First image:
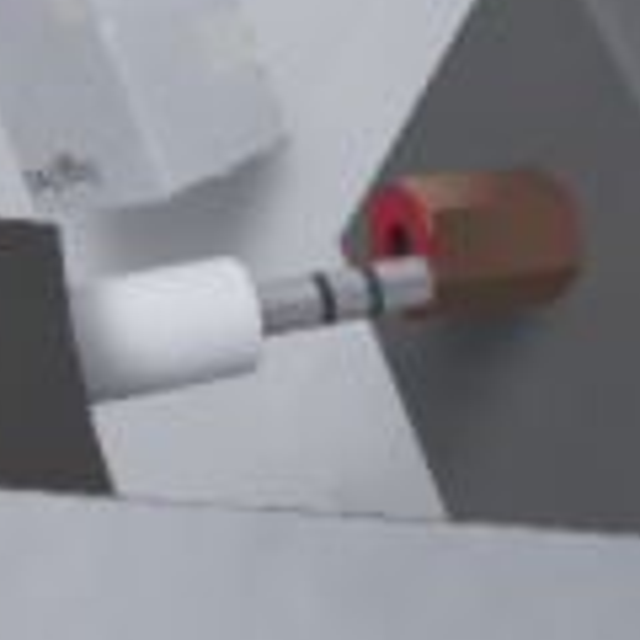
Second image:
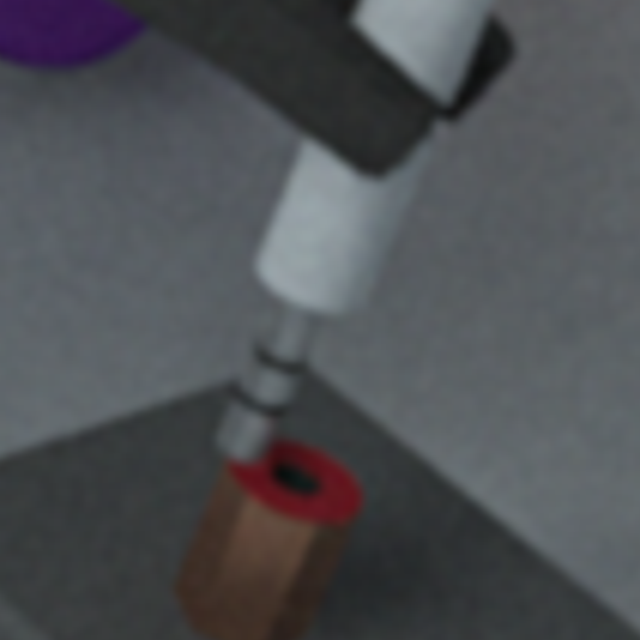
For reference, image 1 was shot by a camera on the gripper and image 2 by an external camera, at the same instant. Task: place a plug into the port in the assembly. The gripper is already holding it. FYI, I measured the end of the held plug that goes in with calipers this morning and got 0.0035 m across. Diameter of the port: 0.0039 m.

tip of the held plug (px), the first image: (426, 279)
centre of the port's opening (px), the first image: (399, 249)
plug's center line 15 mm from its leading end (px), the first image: (223, 317)
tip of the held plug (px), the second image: (239, 453)
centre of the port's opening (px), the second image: (295, 479)
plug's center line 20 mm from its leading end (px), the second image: (342, 204)
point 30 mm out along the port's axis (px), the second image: (453, 113)
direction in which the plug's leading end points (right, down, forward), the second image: [-0.26, 0.79, 0.56]
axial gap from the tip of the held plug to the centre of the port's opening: 0.2 mm
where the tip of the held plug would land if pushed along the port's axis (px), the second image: (238, 456)
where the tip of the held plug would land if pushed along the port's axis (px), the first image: (429, 279)
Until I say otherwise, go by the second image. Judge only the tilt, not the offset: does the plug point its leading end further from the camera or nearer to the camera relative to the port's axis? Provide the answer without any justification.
nearer
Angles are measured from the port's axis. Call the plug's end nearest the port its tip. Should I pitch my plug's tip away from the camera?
Yes.
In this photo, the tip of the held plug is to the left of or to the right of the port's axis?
left
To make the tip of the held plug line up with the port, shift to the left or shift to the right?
right
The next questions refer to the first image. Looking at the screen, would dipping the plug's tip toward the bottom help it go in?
Yes
